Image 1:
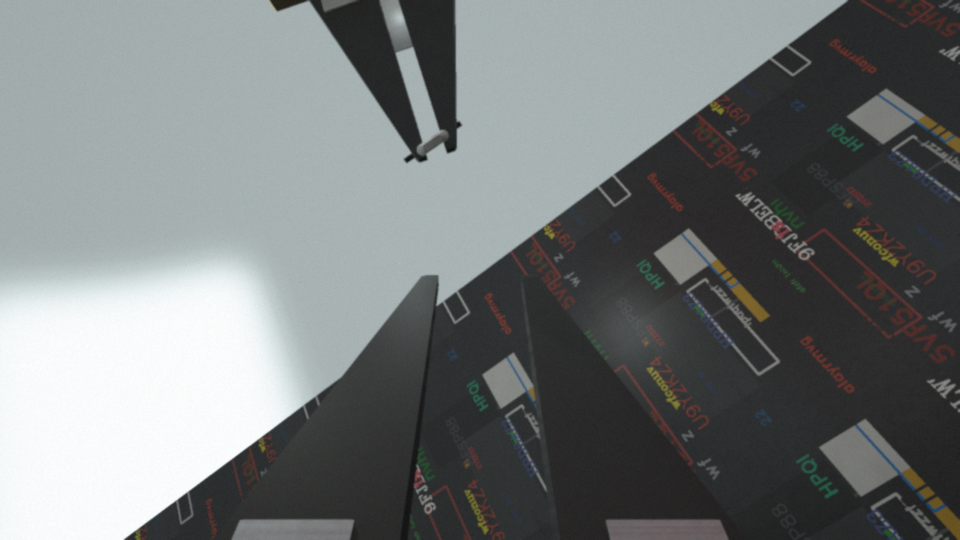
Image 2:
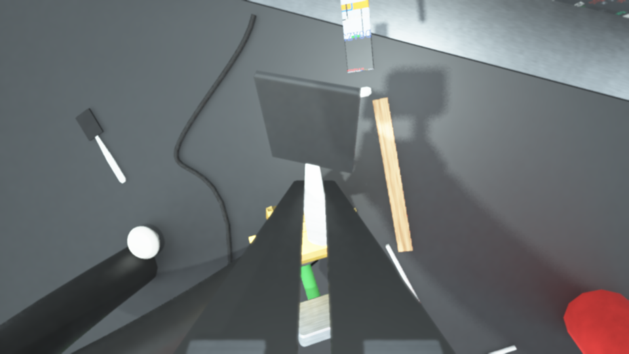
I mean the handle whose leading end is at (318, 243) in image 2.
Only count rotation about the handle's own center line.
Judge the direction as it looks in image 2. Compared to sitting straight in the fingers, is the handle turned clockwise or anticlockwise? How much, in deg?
Clockwise, 15.6°
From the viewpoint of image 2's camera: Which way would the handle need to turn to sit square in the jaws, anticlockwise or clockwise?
Anticlockwise
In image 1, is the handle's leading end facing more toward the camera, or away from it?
Toward
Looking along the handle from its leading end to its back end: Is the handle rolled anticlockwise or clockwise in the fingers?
Anticlockwise
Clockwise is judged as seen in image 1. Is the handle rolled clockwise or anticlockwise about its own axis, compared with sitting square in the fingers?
Anticlockwise
